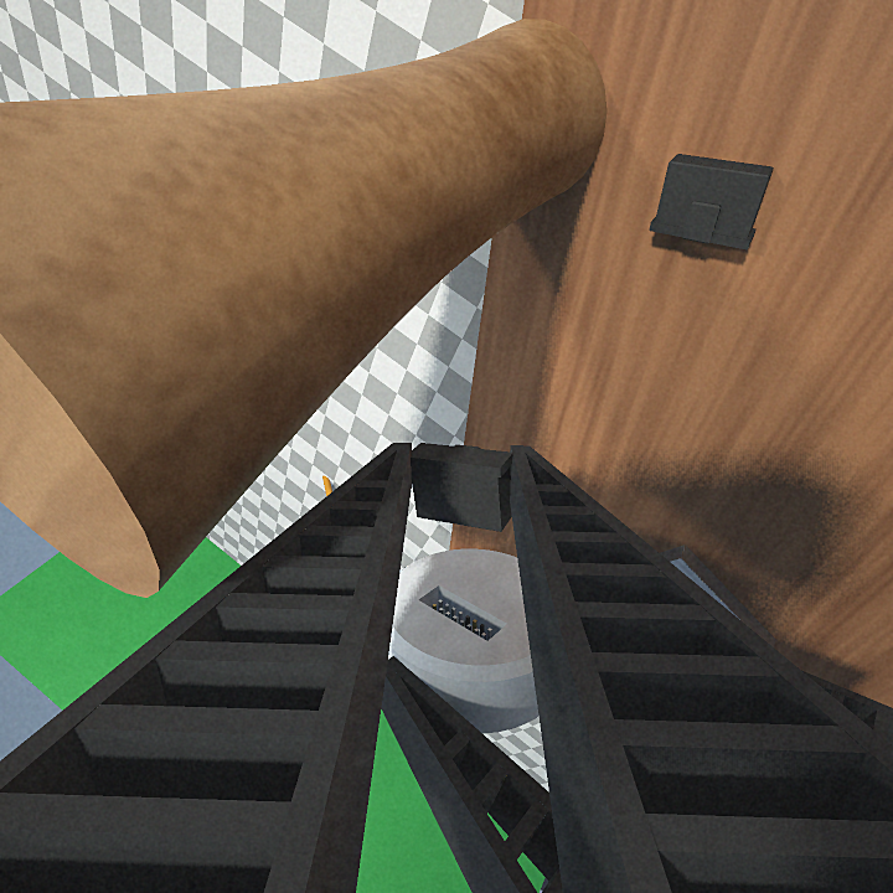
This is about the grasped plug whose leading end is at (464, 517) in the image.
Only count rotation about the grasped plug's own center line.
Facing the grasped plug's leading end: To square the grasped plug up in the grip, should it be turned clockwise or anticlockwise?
Clockwise
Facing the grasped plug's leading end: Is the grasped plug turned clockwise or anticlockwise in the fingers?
Anticlockwise
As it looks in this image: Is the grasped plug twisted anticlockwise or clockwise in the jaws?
Clockwise
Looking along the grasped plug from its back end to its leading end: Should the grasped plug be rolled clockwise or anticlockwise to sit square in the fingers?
Anticlockwise
